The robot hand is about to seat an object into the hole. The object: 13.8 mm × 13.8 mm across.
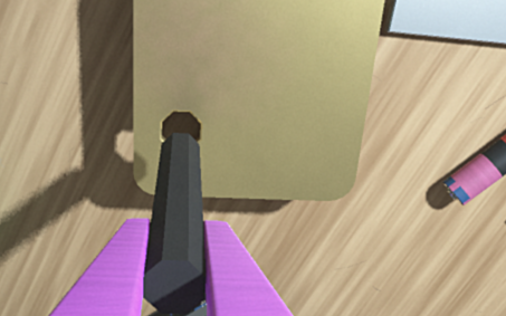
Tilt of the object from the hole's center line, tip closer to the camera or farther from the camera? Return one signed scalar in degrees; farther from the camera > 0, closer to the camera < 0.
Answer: 0
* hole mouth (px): [181, 131]
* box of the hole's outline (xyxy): [161, 111, 201, 150]
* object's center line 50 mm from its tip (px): [177, 208]
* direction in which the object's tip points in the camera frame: [-0.01, -0.40, 0.92]
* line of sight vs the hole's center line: 17°
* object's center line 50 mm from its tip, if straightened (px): [178, 207]
